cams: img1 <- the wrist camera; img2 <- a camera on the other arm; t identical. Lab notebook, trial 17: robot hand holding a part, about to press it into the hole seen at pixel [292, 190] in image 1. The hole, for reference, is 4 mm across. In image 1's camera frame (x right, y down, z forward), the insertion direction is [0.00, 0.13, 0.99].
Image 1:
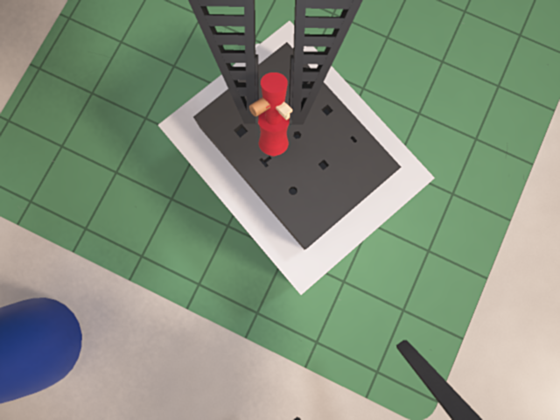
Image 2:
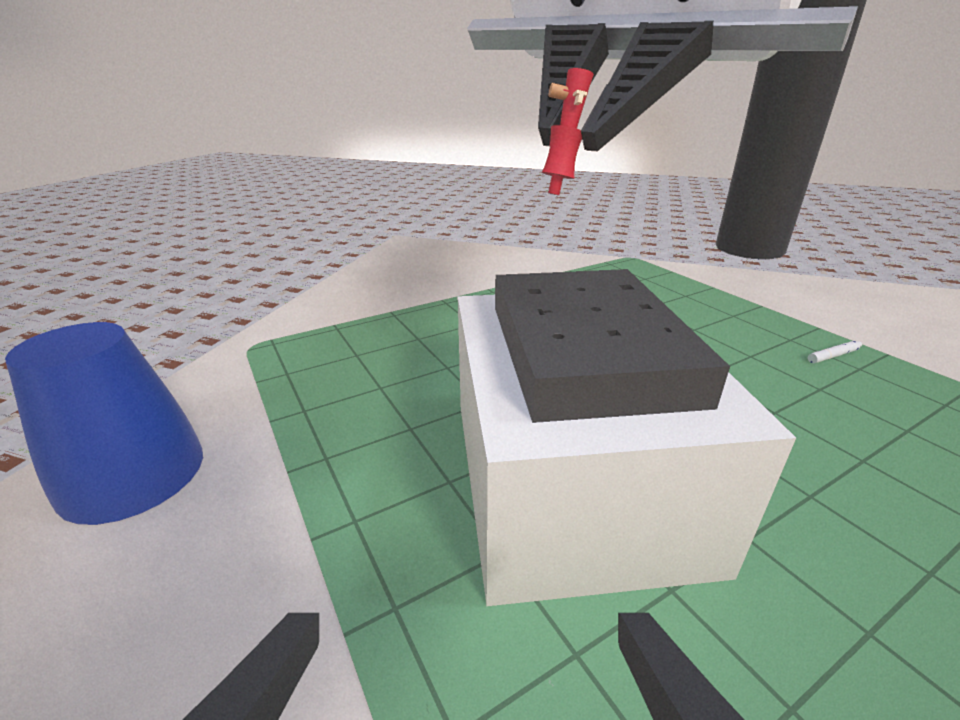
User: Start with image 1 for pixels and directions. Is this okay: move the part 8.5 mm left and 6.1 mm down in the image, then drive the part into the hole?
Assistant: No. That move goes the wrong way. Swing the part's tail end 18° down in the image, pivoting on its tip. Move the part 8.5 mm right and 6.1 mm down in the image. Then push it straight in.
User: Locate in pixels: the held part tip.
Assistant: (273, 152)
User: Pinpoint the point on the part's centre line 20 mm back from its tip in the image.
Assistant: (273, 115)
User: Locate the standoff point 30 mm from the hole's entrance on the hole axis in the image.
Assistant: (295, 177)
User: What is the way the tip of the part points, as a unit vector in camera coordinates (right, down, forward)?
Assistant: [-0.02, 0.42, 0.91]
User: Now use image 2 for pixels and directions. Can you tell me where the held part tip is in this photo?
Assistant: (553, 194)
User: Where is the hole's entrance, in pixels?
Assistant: (558, 336)
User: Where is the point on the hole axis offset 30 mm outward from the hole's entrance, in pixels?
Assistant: (566, 249)
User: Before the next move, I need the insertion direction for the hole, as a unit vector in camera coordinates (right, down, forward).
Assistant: [0.00, 0.86, 0.51]
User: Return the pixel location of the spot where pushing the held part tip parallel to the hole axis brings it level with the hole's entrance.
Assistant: (544, 323)
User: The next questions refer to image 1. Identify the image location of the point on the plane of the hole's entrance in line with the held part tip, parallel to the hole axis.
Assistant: (275, 178)
